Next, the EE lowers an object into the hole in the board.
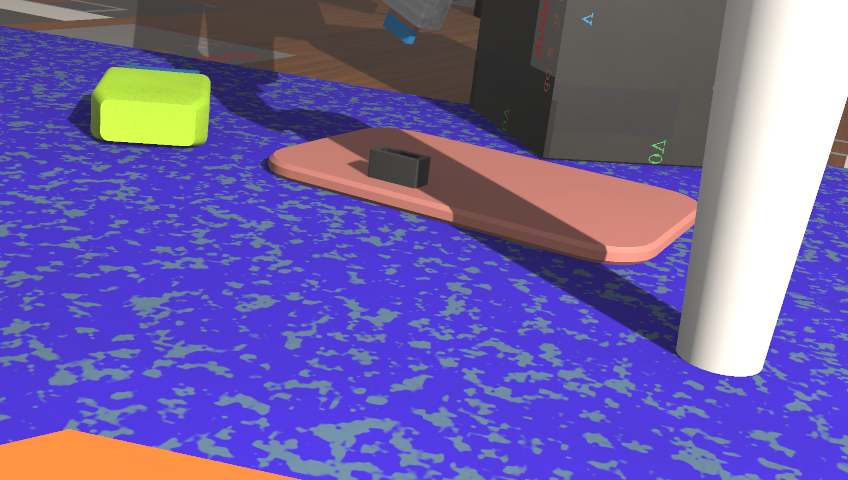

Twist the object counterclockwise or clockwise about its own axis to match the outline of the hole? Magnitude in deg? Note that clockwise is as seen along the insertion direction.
counterclockwise, 15.1°
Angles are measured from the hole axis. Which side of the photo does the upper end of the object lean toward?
The right.
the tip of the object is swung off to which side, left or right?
left
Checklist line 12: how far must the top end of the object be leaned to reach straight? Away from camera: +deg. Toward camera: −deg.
9.1°
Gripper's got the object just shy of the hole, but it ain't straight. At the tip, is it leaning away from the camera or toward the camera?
Away
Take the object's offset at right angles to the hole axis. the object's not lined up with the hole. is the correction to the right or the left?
to the right
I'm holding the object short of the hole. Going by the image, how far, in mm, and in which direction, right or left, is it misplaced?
3 mm, left
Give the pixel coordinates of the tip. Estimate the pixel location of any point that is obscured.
(397, 35)
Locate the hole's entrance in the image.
(400, 153)
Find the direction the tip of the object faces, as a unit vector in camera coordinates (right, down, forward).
[-0.40, 0.81, 0.42]
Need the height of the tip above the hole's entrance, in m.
0.025 m
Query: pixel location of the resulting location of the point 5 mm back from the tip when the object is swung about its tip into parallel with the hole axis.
(399, 10)
